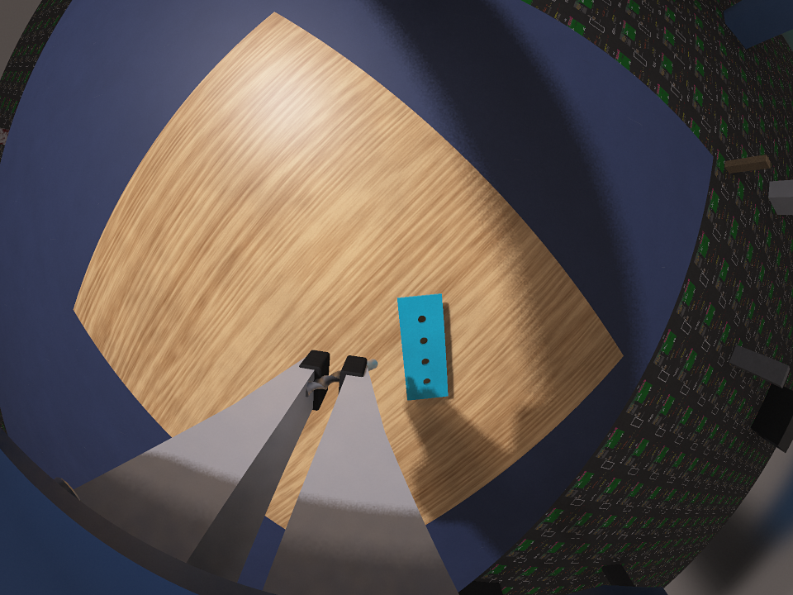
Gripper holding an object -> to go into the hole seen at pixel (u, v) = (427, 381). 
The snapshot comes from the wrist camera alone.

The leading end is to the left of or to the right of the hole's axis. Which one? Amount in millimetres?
left, 28 mm

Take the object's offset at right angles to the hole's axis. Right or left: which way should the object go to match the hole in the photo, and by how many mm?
Right, 28 mm

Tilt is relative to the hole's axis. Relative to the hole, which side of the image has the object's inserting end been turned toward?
Right

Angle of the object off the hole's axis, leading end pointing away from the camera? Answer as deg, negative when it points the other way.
14

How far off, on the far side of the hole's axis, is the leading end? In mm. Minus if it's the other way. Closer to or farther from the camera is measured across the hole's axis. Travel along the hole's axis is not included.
-31

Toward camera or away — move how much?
31 mm away from the camera.
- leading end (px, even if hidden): [373, 363]
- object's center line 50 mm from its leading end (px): [321, 383]
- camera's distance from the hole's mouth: 20.3 cm
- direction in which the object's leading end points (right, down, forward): [0.28, 0.06, 0.96]
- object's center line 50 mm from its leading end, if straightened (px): [363, 418]
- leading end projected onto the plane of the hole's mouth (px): [378, 337]
